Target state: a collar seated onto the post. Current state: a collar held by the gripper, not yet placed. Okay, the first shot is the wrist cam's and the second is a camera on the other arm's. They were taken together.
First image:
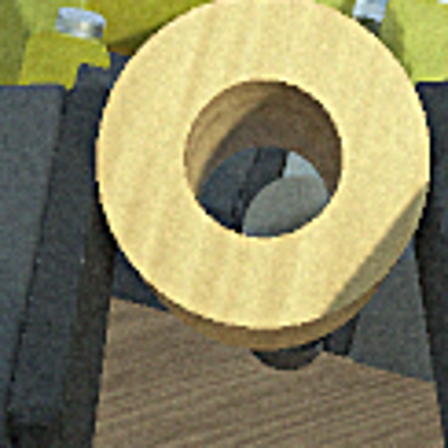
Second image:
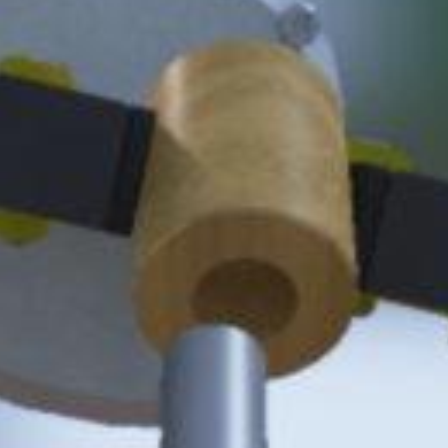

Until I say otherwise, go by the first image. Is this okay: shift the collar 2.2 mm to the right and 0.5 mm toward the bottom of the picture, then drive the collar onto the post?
Yes. It's already straight, so go ahead.
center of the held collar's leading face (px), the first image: [264, 210]
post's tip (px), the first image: [300, 232]
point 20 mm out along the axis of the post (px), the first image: [306, 191]
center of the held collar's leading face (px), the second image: [245, 301]
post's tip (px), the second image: [213, 365]
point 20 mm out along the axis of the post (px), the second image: [213, 192]
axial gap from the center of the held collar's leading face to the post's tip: 7.0 mm
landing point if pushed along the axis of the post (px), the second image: [246, 366]
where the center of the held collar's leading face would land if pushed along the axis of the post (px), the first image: [264, 224]
